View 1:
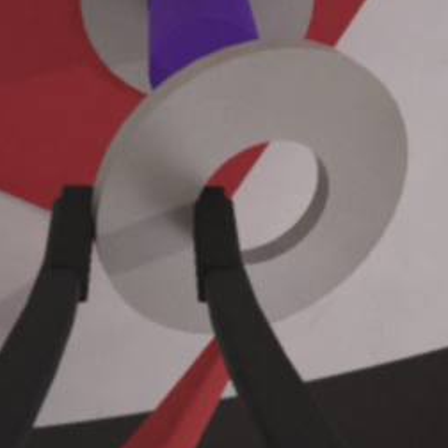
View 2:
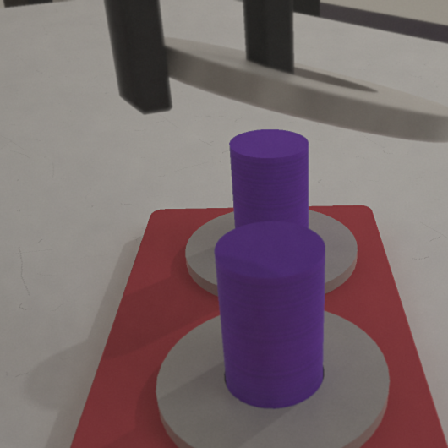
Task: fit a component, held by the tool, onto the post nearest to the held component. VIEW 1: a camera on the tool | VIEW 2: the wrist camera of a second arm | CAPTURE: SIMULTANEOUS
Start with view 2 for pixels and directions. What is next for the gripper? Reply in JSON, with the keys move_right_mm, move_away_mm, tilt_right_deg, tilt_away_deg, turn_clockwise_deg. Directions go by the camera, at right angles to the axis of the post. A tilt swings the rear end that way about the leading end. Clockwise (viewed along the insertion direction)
{"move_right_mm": -8.5, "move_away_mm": 2.4, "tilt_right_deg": -13, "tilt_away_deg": -11, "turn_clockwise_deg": 0}
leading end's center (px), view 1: (253, 192)
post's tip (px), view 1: (207, 71)
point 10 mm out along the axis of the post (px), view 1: (210, 94)
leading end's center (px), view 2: (308, 99)
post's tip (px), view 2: (270, 247)
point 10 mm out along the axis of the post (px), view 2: (269, 209)
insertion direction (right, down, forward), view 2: [-0.02, 0.85, 0.52]
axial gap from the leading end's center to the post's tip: 35.7 mm
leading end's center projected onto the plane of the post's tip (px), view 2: (307, 252)
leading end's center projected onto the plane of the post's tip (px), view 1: (235, 96)
